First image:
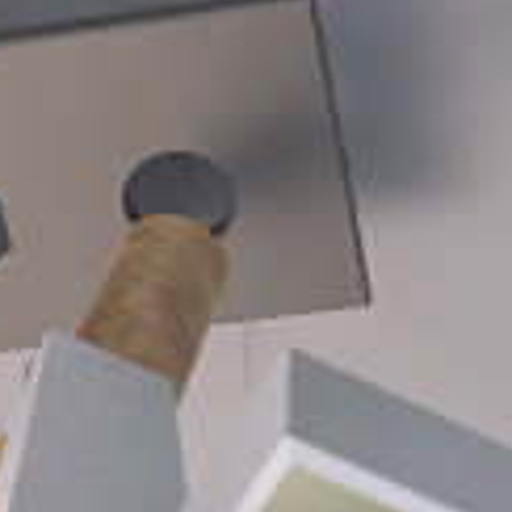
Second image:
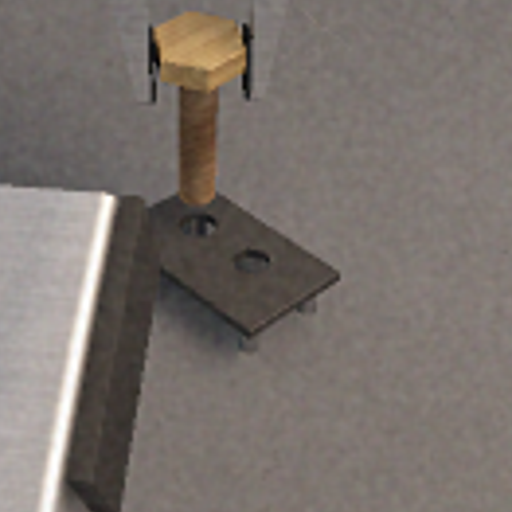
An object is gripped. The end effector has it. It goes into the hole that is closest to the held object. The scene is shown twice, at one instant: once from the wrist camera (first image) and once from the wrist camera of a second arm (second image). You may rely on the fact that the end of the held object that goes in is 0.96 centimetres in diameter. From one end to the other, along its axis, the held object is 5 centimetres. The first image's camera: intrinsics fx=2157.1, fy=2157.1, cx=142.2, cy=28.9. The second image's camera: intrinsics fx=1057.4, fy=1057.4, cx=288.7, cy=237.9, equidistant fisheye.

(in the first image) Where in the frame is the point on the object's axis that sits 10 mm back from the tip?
[148, 319]
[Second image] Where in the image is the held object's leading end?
[196, 195]
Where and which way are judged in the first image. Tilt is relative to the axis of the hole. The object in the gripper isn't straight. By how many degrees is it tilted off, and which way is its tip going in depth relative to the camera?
2.9°, tip away from the camera
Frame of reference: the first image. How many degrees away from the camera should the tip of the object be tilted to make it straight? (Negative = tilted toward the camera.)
-2.9°
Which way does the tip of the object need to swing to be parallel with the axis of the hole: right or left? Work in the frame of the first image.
left
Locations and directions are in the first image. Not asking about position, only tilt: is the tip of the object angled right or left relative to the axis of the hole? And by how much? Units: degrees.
right, 8.7°
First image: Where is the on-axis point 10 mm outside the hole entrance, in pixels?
[172, 263]
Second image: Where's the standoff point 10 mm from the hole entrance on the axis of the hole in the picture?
[197, 193]
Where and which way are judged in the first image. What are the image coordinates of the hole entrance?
[179, 201]
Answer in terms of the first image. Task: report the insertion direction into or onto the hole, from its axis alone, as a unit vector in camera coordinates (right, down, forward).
[0.08, -0.45, 0.89]
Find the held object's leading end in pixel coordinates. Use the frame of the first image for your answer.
[174, 259]
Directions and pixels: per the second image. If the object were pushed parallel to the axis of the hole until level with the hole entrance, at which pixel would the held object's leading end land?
[197, 224]
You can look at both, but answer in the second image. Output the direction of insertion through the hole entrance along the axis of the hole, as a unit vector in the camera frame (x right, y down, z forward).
[-0.04, 0.78, 0.63]
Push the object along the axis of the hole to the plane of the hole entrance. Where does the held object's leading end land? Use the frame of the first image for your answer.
[181, 200]
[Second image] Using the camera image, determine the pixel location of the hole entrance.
[197, 224]
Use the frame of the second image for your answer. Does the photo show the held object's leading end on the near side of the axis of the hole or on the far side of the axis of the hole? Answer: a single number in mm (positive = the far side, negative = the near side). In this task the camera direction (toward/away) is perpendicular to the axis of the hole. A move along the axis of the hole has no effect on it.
0.1
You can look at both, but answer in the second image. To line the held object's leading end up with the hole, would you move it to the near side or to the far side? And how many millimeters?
near side, 0.1 mm
